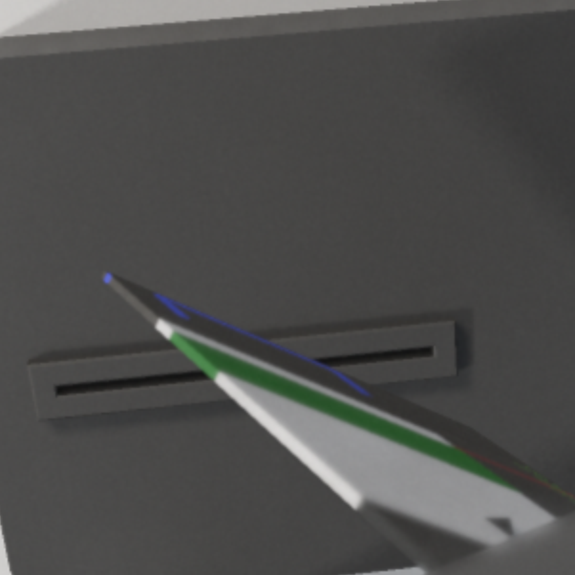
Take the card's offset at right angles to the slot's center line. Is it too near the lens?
Yes
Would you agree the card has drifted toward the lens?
Yes
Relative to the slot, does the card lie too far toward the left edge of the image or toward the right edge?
It lies too far toward the right edge.
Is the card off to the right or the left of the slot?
It's off to the right.
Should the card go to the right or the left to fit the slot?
It should go to the left.
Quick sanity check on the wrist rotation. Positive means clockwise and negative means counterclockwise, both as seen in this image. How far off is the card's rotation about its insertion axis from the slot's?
33°
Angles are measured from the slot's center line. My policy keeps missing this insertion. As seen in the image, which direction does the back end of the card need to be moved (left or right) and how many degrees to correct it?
Left, 17 degrees
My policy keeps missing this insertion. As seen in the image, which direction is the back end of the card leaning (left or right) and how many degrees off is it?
Right, 17 degrees
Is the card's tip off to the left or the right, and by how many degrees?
The left, 17°
